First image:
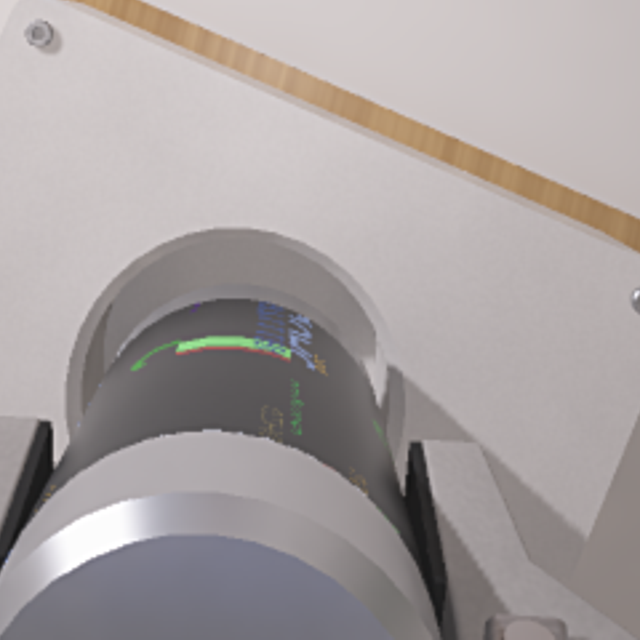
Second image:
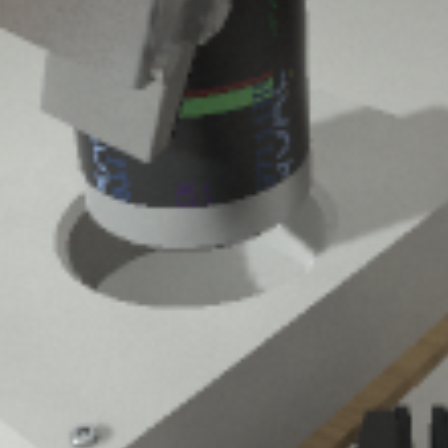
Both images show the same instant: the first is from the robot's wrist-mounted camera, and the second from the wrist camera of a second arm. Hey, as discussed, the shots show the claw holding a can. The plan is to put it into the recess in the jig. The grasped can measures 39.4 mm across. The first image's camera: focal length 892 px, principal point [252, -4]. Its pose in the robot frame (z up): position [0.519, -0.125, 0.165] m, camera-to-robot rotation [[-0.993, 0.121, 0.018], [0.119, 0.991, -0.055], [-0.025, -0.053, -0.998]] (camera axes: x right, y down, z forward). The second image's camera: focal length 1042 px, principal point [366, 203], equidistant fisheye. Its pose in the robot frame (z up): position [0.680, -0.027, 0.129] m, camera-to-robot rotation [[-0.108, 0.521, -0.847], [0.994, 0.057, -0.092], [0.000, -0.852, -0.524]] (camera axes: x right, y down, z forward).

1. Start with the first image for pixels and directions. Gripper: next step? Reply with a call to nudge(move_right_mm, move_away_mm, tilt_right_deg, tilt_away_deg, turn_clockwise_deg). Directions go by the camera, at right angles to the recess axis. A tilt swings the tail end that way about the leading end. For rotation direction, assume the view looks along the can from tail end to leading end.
nudge(-0.9, -0.8, 0, 0, 0)
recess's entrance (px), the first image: [234, 399]
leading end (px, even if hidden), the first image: [238, 421]
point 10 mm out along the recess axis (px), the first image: [230, 429]
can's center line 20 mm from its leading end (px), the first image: [230, 492]
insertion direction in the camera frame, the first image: [0.02, 0.05, 1.00]
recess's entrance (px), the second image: [195, 221]
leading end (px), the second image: [198, 193]
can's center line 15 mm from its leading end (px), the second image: [191, 116]
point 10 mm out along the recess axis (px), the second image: [190, 172]
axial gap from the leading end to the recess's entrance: 5 mm
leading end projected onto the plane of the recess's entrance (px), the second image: [201, 219]
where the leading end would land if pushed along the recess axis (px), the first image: [239, 405]
